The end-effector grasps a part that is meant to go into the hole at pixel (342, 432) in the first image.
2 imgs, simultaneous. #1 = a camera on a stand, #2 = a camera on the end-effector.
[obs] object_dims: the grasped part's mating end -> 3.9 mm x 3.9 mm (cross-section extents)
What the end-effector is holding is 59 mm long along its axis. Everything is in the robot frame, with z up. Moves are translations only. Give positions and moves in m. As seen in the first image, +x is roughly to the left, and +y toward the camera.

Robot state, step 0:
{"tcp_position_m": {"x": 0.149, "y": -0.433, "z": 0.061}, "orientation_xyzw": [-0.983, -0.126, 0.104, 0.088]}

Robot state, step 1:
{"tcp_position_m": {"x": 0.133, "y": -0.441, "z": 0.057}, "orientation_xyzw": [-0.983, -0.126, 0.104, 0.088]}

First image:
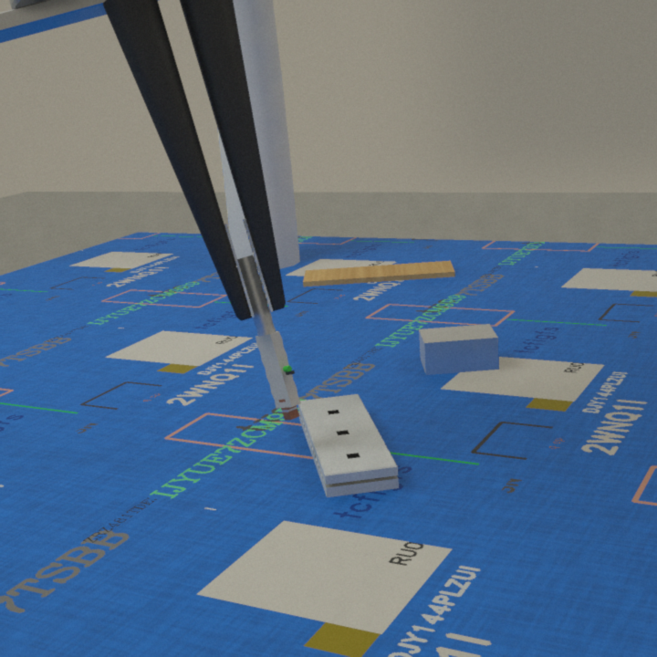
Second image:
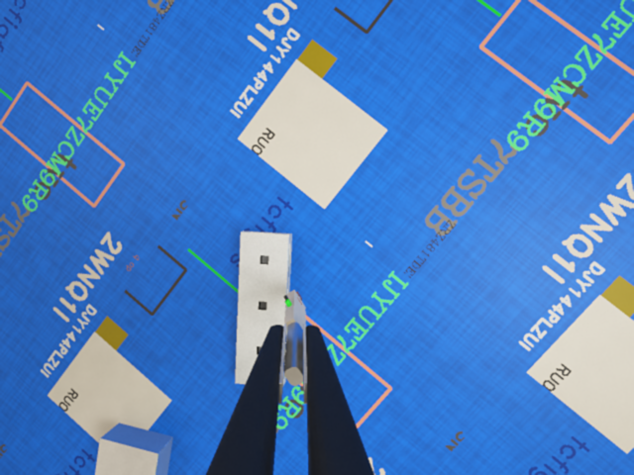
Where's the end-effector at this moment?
{"x": 0.133, "y": -0.441, "z": 0.057}

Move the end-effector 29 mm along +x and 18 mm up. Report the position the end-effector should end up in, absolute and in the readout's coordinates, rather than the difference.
{"x": 0.162, "y": -0.441, "z": 0.075}

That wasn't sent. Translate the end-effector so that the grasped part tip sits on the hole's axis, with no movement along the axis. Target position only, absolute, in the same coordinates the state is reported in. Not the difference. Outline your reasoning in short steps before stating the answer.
Now at {"x": 0.133, "y": -0.441, "z": 0.057}
Move by {"x": -0.016, "y": -0.013, "z": 0.000}
x: 0.133 - 0.016 = 0.117
y: -0.441 - 0.013 = -0.454
z: 0.057 + 0.000 = 0.057
Answer: {"x": 0.117, "y": -0.454, "z": 0.057}
